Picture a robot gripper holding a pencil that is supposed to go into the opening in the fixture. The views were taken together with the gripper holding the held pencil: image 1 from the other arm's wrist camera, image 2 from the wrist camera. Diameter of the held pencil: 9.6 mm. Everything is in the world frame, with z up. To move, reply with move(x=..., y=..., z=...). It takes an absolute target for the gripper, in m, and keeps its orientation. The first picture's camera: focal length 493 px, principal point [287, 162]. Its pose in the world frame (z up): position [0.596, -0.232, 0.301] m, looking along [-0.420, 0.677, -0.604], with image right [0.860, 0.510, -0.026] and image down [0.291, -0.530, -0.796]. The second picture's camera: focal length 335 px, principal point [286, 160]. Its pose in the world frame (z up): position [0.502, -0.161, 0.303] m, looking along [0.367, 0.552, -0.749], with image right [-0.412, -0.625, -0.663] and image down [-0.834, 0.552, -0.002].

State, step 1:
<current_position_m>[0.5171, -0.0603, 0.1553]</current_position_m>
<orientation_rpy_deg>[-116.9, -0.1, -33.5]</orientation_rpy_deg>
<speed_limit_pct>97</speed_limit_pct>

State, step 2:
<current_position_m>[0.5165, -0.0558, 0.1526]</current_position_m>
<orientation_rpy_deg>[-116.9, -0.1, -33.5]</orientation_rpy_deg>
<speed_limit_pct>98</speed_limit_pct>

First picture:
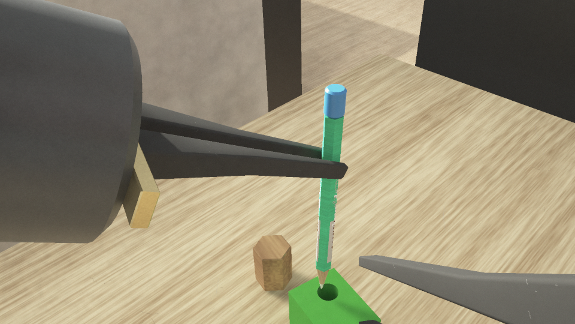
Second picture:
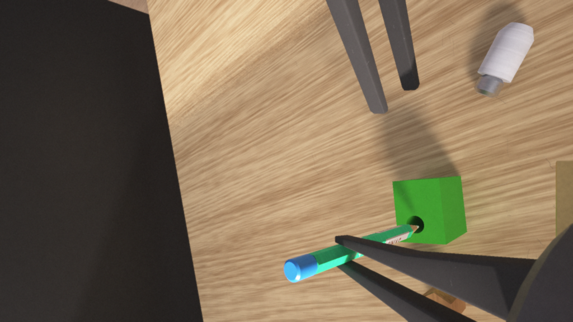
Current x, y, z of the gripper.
[0.5165, -0.0558, 0.1526]

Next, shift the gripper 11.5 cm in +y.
move(x=0.5165, y=0.0592, z=0.1526)
